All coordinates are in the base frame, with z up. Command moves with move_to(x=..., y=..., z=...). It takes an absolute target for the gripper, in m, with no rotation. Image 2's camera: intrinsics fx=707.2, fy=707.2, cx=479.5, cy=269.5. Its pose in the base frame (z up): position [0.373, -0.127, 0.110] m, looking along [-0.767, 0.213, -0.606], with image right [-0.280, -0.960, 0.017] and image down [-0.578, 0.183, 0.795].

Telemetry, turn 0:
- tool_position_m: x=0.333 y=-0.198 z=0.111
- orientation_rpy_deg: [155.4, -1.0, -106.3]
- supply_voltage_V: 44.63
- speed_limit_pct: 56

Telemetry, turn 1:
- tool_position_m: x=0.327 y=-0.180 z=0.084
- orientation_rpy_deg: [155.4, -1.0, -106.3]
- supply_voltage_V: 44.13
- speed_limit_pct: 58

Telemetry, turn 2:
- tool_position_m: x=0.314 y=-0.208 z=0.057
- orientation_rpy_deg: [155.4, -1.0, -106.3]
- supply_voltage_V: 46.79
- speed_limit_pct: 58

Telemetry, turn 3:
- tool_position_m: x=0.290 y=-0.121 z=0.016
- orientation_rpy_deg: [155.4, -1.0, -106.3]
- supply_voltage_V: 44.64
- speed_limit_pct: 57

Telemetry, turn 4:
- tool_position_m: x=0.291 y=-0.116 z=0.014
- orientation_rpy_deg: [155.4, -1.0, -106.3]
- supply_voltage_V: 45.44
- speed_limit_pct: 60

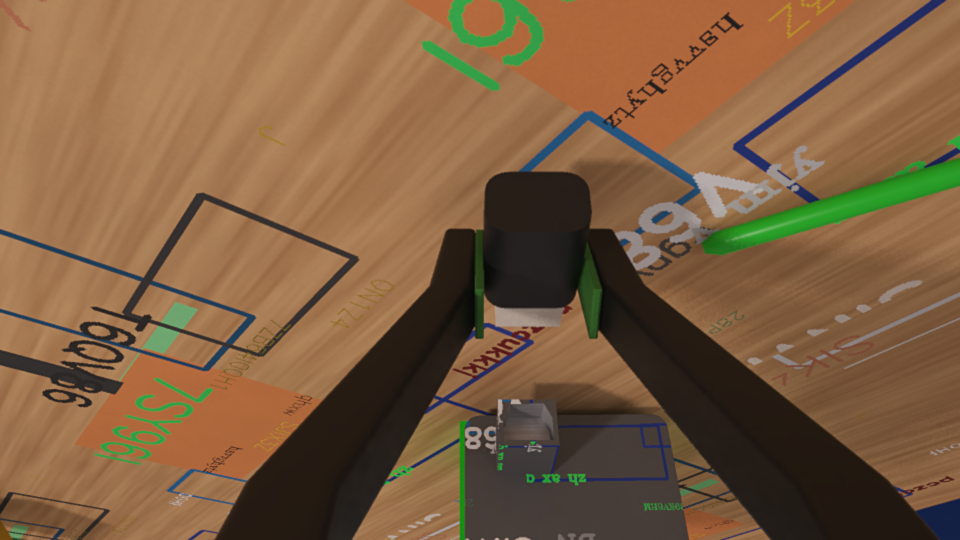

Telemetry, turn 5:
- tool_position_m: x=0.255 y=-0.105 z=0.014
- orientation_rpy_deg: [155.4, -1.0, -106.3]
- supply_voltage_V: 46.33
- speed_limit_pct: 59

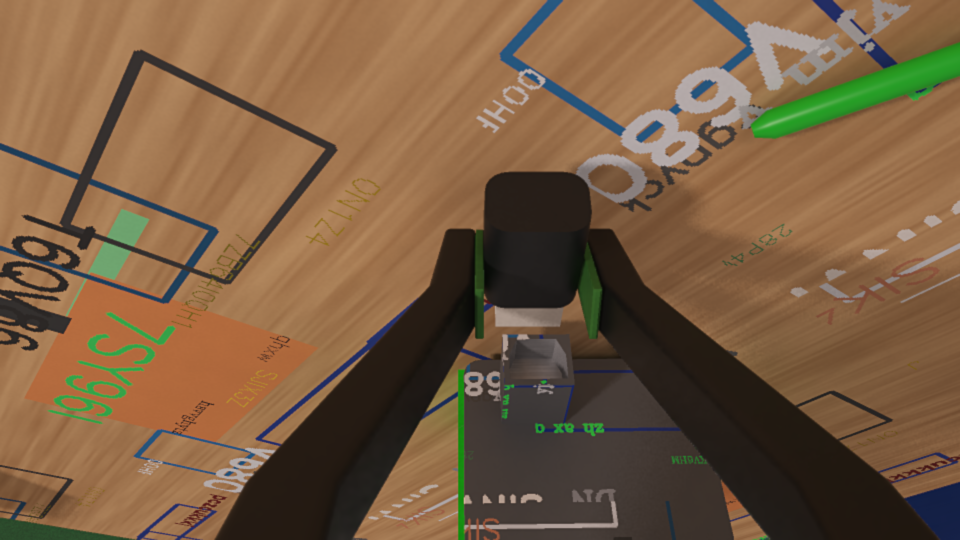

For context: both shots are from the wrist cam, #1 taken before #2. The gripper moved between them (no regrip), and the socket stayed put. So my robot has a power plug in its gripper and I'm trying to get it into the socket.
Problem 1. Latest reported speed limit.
59%
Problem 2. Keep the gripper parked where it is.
move_to(x=0.255, y=-0.105, z=0.014)
